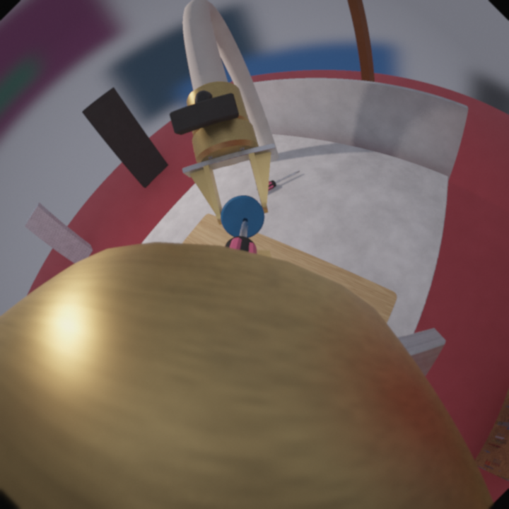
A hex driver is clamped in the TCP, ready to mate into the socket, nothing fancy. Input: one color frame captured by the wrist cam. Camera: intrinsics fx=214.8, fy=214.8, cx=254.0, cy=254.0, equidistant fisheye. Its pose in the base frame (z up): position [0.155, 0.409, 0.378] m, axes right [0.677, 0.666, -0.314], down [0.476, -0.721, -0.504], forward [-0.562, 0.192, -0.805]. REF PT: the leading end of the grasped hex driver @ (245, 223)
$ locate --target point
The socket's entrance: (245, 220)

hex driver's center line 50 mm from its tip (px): (242, 239)
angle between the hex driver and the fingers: 1°
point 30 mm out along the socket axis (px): (244, 225)
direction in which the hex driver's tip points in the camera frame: [0.00, -0.36, 0.93]
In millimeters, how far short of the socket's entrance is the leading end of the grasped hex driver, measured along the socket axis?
Hard to tell when looking along the axis: about 0 to 19 mm. A side view would help.
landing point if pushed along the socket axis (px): (245, 221)
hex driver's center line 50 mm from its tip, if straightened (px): (243, 233)
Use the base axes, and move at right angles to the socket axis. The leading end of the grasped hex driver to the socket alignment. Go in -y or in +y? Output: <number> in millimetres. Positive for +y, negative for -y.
0.5
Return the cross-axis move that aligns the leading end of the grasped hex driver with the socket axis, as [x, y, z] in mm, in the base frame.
[-0.6, 0.5, 1.0]
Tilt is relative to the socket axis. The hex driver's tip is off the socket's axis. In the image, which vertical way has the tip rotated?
Up
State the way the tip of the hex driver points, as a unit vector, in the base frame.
[-0.70, 0.44, -0.57]
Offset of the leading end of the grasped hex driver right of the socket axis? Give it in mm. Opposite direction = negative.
0.4
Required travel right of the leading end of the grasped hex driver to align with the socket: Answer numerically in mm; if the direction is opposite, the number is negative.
-0.4
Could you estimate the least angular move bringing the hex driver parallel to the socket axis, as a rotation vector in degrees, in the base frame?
[-3, -3, 2]
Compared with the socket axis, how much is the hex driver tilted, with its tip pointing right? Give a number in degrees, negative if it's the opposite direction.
1
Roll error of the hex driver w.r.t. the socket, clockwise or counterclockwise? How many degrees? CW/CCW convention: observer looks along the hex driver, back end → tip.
Can't tell exactly from this view: somewhere between 26° clockwise and 15° counterclockwise. A closer look or another angle would help.
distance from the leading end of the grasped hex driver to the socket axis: 1.3 mm
